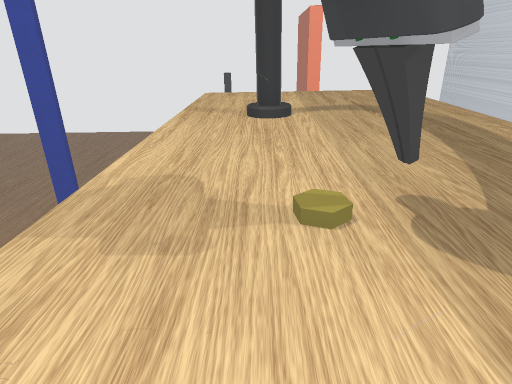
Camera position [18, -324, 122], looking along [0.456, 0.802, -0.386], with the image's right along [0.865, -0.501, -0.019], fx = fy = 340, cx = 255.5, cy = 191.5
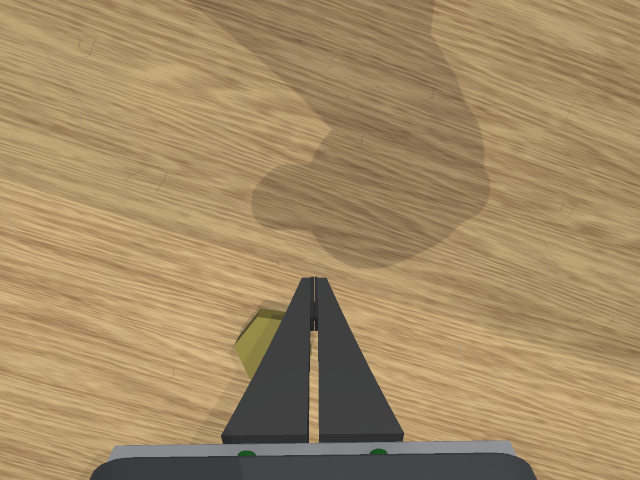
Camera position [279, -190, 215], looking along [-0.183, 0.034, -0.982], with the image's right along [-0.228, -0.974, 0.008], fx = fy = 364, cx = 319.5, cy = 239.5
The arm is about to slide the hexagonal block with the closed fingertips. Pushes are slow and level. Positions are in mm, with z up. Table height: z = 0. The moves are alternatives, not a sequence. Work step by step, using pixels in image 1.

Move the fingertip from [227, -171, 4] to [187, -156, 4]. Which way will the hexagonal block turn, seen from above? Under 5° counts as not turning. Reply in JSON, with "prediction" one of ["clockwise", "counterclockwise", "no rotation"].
Center of mass: [321, 207]
Path: [393, 211] to [340, 216]
Looking along the push, its line passes 13 mm left of the center of mass.
Pushing on the left turns it clockwise.
Answer: {"prediction": "clockwise"}

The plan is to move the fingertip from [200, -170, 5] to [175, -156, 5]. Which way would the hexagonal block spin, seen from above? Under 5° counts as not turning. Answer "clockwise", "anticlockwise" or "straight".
Center of mass: [321, 207]
Path: [367, 218] to [328, 219]
Looking along the push, its line passes 17 mm left of the center of mass.
Pushing on the left turns it clockwise.
Answer: clockwise

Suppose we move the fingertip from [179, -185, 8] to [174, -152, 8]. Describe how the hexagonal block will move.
Center of mass: [321, 207]
Path: [362, 231] to [324, 214]
Looking along the push, its line passes 9 mm left of the center of mass.
Pushing on the left turns it clockwise.
Answer: It slides, and turns clockwise by about 25° (seen from above).
